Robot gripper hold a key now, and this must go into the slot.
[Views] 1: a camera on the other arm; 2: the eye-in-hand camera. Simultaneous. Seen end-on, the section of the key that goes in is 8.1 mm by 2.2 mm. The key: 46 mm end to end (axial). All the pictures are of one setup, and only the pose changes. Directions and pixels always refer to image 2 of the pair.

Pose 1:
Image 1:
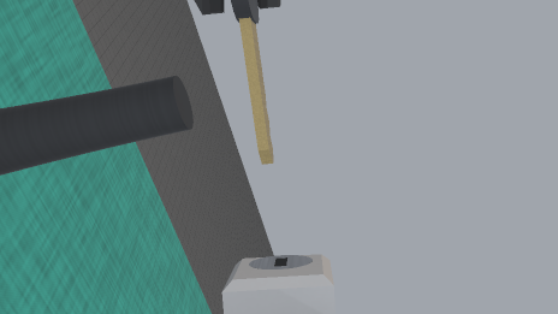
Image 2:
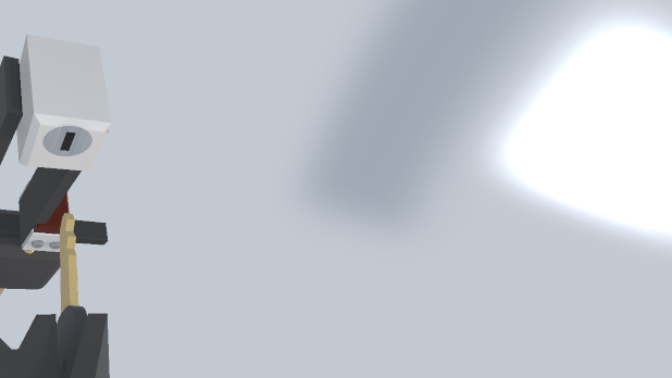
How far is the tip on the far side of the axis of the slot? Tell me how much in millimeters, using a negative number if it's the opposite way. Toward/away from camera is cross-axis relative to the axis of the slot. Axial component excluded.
+4
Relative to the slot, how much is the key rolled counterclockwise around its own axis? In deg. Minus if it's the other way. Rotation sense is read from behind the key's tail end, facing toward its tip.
-3
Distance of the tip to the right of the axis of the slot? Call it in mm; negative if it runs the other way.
-2
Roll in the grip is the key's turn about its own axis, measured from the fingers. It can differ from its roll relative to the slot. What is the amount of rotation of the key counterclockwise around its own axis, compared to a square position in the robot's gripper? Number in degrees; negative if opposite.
-24
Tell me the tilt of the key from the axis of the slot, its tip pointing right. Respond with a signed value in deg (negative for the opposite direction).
+4
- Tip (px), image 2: [67, 215]
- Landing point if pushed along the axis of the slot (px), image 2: [60, 150]

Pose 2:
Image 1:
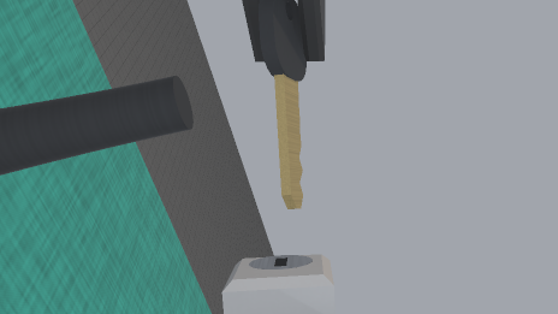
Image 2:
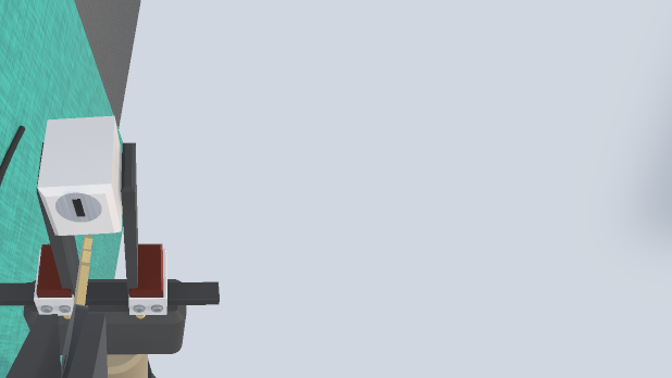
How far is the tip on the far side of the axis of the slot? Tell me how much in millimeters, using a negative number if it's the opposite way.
-1
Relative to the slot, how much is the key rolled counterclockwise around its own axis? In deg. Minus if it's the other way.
-20
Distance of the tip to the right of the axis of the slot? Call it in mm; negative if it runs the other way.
+3
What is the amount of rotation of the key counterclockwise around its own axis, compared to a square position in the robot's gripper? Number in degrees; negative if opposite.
-16
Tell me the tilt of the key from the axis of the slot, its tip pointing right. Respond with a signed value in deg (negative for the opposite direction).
+2
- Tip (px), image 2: [87, 238]
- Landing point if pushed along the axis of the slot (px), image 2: [90, 207]
